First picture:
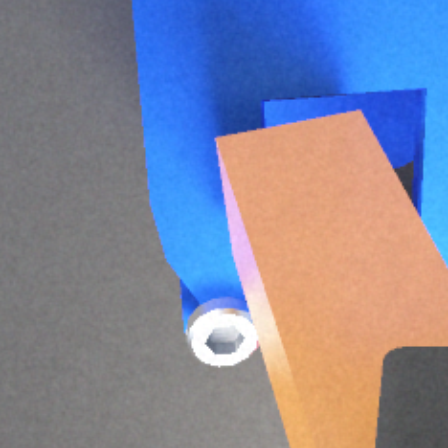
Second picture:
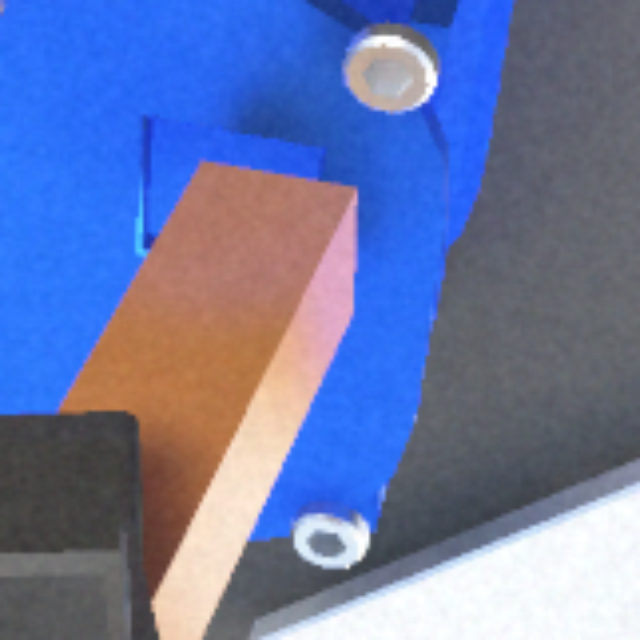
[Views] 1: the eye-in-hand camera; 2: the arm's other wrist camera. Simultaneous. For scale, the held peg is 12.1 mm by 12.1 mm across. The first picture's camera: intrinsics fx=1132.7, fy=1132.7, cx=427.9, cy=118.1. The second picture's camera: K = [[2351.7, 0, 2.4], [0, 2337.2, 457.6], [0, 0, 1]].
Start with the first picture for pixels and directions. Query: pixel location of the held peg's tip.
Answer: (295, 184)
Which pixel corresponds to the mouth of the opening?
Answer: (344, 166)
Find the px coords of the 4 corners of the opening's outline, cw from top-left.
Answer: (264, 103), (423, 91), (417, 223), (268, 238)
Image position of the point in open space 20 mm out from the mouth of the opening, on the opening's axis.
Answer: (393, 305)
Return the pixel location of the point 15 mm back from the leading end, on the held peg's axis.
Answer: (340, 293)
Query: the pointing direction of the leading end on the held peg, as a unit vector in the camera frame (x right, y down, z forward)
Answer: [-0.32, -0.49, 0.81]
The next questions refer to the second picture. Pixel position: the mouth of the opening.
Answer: (227, 203)
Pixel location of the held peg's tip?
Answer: (278, 237)
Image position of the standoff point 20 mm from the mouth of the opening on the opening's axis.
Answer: (160, 375)
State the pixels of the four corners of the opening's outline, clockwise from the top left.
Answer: (145, 118), (321, 150), (306, 284), (140, 251)
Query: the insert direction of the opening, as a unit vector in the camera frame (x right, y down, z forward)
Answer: [0.30, -0.69, 0.65]
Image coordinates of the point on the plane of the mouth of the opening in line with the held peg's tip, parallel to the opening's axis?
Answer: (286, 216)
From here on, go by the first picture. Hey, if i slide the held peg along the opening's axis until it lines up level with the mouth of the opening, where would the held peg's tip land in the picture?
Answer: (291, 168)
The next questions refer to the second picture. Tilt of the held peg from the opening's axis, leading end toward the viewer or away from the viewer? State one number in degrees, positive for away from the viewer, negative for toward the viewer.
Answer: 1
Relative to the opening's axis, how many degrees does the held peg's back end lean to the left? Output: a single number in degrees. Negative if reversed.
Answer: 5
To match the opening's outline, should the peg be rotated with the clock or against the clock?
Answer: with
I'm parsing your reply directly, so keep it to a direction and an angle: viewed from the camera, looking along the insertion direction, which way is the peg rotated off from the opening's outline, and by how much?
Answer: counterclockwise 5°
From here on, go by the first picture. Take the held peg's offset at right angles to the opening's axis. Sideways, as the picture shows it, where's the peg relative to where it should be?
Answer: Too far left
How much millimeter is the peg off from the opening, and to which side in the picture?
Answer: 4.5 mm to the left
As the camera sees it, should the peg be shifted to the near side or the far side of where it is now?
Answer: the far side
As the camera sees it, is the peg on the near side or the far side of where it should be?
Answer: the near side
